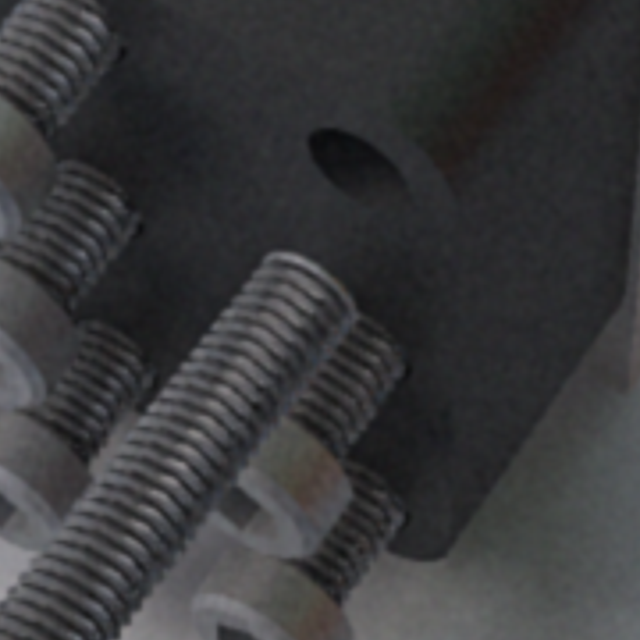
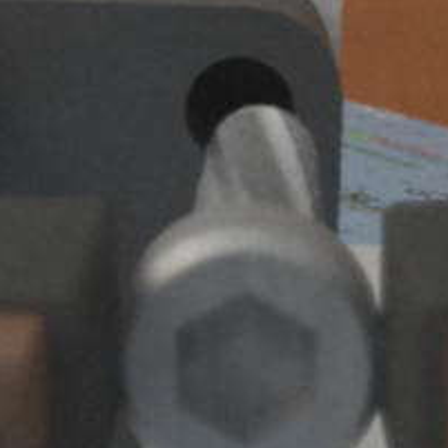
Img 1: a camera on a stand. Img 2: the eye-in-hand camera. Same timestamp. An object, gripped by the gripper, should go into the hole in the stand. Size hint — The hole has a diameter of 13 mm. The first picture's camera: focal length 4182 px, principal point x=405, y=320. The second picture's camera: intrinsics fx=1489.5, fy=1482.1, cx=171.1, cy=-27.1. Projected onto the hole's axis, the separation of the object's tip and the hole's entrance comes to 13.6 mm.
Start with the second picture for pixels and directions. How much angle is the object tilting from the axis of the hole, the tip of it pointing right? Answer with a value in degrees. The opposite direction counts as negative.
+1
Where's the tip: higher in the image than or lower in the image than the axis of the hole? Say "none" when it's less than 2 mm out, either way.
Lower
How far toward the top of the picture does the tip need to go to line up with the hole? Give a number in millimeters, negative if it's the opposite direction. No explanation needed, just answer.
+2
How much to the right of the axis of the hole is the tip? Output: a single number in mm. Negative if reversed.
+3
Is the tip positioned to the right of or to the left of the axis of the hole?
Right
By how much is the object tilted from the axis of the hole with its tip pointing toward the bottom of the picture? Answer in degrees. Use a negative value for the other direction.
0
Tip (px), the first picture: x=312, y=288
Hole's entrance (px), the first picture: x=359, y=170
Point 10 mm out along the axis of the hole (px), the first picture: x=308, y=239
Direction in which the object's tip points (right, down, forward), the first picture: [0.54, -0.72, 0.43]
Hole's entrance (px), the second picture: x=239, y=110
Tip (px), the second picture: x=261, y=156
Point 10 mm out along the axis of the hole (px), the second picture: x=238, y=128
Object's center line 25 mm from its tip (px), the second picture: x=257, y=216
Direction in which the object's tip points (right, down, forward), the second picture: [0.08, -0.10, 0.99]
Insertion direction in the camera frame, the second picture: [0.06, -0.10, 0.99]
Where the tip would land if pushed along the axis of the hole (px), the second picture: x=261, y=131
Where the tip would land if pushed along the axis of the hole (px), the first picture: x=381, y=194
